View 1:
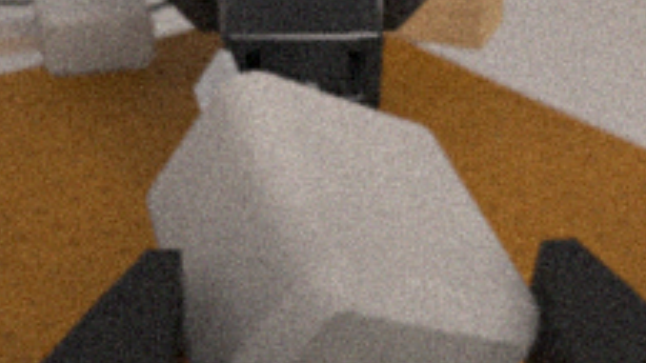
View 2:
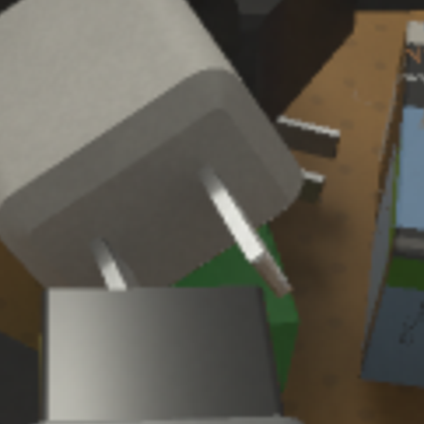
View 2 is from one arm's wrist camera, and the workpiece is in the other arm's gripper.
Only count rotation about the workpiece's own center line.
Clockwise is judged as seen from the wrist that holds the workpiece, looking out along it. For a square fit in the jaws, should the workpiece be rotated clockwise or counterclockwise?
Counterclockwise
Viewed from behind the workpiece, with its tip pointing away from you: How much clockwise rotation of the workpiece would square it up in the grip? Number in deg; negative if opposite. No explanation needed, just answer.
-32
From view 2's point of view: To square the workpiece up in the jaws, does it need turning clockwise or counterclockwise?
Clockwise
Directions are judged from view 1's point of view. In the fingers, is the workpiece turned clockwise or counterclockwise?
Clockwise
